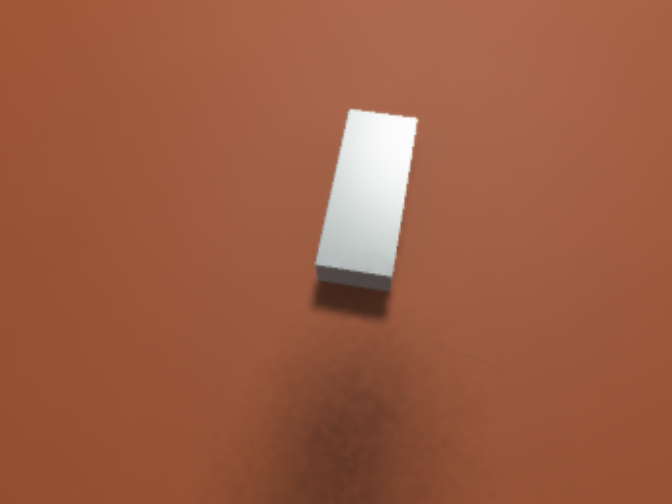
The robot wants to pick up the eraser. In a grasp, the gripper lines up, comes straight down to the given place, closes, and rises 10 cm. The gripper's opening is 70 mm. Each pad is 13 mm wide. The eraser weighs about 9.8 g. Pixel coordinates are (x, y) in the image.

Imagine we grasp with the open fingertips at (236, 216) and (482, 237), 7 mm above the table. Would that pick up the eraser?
Yes
